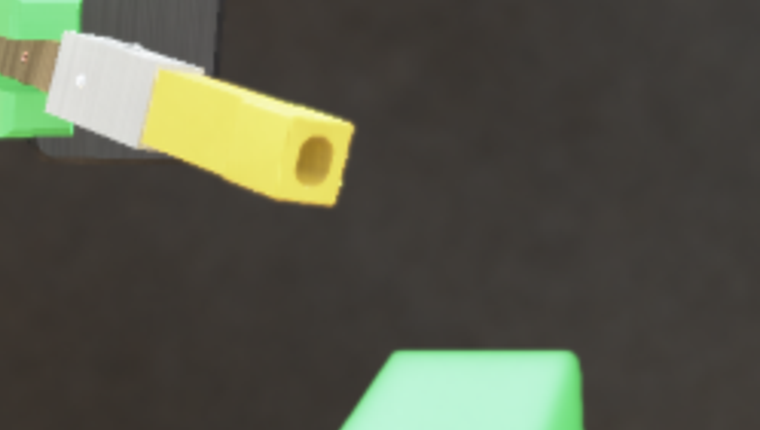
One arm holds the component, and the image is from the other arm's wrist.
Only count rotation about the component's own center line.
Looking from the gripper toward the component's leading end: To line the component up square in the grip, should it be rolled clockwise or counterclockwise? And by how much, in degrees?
clockwise, 9 degrees
